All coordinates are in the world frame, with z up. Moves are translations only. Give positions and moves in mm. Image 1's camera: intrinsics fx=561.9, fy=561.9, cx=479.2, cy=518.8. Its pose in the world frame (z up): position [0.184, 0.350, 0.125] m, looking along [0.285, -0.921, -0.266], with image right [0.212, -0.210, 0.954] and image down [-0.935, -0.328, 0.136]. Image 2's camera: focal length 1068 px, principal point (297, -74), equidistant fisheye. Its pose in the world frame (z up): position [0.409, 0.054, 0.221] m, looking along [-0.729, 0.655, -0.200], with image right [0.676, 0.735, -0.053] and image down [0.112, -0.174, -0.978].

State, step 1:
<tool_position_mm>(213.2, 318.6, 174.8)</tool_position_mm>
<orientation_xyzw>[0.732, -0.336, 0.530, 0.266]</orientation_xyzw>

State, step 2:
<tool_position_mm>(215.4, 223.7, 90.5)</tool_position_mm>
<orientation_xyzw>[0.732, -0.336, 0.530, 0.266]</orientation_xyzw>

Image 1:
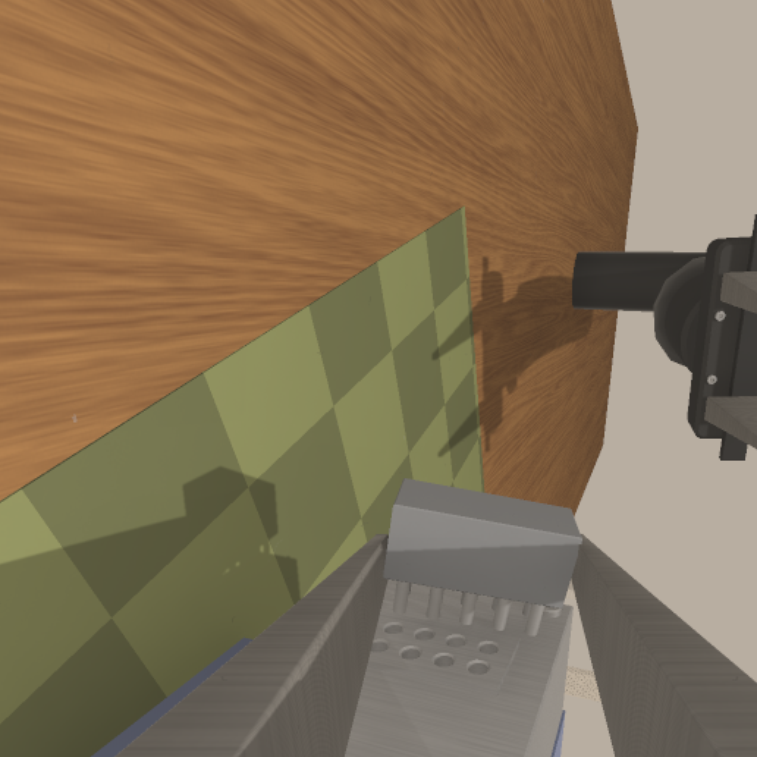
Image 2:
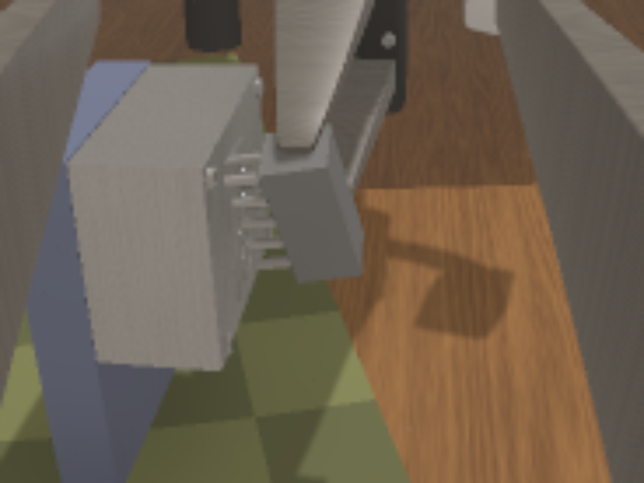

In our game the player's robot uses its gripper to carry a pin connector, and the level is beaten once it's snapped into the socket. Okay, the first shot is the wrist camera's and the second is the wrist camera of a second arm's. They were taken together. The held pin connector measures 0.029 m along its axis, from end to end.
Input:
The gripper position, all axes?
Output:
(215.4, 223.7, 90.5)

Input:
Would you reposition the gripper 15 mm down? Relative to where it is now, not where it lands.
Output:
(0.0, 0.0, -15.0)

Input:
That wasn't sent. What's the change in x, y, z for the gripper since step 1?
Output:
(2.2, -94.9, -84.3)
